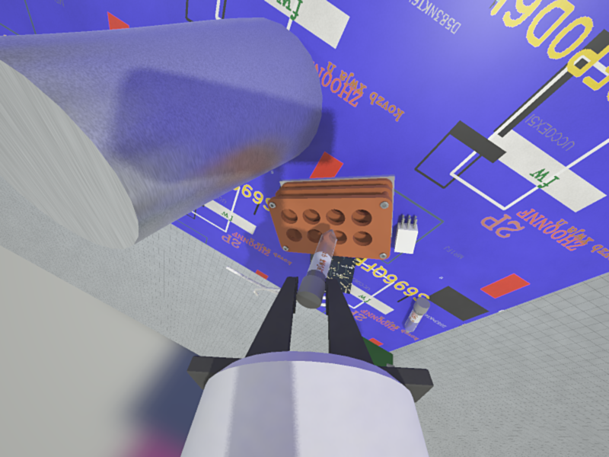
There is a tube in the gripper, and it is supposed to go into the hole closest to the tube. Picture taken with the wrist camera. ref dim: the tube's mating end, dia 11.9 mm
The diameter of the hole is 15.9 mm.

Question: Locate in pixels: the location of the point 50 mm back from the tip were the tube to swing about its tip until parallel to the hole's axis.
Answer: (313, 280)
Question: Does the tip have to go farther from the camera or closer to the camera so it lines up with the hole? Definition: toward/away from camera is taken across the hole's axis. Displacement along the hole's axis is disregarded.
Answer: closer
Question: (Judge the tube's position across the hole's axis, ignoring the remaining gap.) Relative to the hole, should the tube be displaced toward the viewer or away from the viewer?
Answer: Toward the viewer
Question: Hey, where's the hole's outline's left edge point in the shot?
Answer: (326, 214)
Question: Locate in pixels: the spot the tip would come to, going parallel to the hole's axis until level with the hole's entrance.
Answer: (335, 220)
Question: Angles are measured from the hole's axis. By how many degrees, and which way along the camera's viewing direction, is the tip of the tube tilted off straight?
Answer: 3° away from the camera
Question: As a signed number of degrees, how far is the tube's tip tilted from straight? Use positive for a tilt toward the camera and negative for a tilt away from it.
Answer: -3°
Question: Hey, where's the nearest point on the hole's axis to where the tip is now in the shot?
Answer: (331, 227)
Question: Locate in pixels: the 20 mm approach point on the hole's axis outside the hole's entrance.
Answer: (329, 232)
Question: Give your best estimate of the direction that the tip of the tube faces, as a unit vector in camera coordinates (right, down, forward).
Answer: [0.28, -0.55, 0.79]
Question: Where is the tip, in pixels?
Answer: (331, 230)
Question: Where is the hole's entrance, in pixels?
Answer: (335, 217)
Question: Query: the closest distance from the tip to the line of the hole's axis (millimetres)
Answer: 3.4 mm
